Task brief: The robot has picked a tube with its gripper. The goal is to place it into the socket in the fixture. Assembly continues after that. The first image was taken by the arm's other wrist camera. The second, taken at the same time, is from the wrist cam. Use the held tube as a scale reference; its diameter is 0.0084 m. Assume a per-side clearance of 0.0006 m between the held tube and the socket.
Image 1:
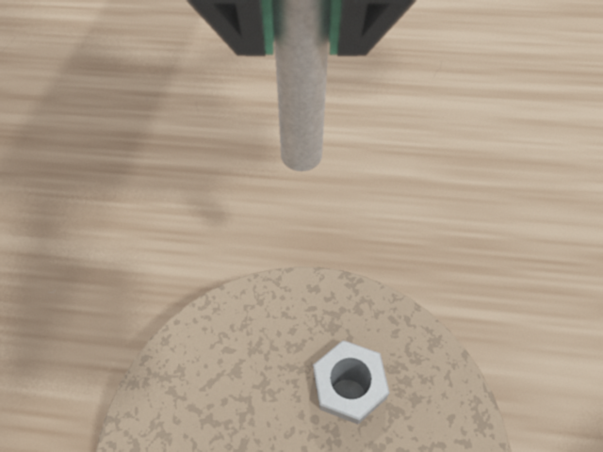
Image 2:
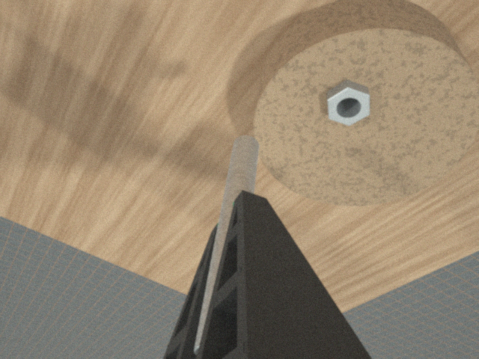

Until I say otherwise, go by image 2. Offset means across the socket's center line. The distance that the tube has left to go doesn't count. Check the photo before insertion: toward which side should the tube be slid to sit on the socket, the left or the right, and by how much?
The right, 35.8 mm
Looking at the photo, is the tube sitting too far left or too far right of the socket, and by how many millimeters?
Too far left, 35.8 mm
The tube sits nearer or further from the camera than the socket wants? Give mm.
Nearer, 11.0 mm.
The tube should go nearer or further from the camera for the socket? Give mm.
Further, 11.0 mm.
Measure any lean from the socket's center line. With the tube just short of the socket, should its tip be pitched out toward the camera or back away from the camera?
Out toward the camera
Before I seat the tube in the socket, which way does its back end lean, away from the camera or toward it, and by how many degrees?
Toward the camera, by 2 degrees.
